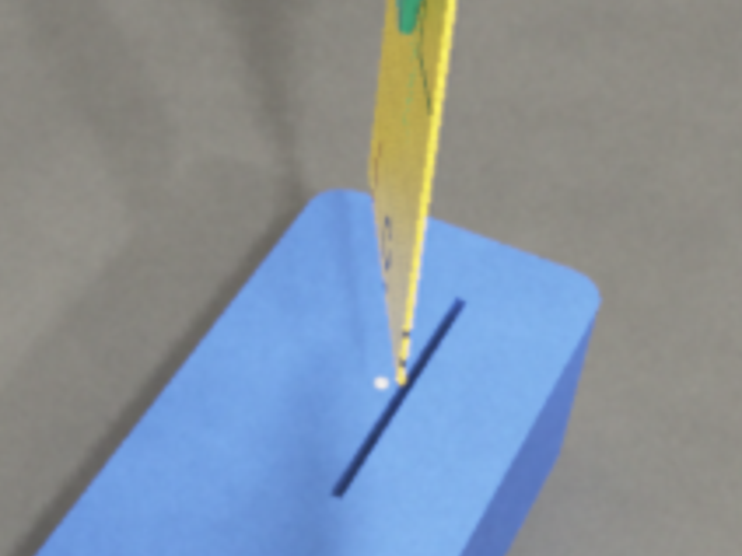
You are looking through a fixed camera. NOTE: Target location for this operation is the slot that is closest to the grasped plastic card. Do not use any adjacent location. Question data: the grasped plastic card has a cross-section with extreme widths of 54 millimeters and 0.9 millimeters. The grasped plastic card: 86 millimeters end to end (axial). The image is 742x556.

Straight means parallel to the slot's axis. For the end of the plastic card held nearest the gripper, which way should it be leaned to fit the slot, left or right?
right

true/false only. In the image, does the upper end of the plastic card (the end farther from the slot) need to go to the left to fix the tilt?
false

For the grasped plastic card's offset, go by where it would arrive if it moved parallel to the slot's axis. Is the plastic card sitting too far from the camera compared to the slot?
Yes

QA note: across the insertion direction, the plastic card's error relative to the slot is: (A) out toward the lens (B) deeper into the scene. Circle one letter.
B

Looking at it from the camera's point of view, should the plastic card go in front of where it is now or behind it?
front

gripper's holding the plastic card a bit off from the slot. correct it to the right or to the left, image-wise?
to the right

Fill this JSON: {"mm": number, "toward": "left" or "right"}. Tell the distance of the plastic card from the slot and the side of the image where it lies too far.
{"mm": 6, "toward": "left"}

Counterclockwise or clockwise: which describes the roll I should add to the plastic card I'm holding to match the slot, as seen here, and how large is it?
Clockwise, 28°.

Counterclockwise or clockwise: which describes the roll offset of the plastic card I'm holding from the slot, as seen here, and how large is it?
Counterclockwise, 28°.

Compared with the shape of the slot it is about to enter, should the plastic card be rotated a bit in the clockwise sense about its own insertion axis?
Yes
